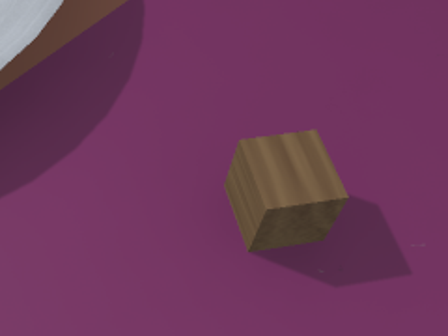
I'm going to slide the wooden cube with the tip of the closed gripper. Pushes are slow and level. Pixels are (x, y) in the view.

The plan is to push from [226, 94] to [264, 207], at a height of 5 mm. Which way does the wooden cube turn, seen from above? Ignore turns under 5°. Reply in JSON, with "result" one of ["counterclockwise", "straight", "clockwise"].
{"result": "counterclockwise"}

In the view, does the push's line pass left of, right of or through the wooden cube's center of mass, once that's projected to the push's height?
Left of it

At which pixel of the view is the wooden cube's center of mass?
[282, 191]
